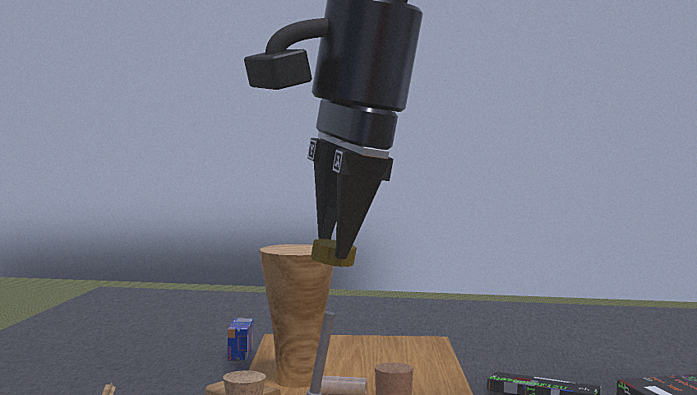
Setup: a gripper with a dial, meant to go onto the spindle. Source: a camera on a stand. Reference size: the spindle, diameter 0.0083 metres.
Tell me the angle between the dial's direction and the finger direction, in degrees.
0°

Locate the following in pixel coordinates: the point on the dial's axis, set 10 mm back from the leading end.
(334, 248)

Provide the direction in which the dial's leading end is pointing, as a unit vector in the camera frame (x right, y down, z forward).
[-0.17, 0.98, 0.13]

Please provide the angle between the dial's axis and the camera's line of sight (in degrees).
78°

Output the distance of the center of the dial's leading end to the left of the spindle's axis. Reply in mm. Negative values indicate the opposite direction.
+6.0

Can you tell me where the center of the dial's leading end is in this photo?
(332, 261)

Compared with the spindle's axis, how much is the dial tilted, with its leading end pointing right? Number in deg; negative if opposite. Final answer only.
+1

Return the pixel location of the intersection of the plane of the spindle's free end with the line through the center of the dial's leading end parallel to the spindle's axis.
(322, 312)

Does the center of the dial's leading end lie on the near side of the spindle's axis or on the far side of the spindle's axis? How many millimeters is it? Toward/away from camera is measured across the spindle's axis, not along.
Unclear from this view: probably between 11.0 mm to the near side and 2.0 mm to the far side. I'd look again from closer, or from another side.

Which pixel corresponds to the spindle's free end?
(329, 312)
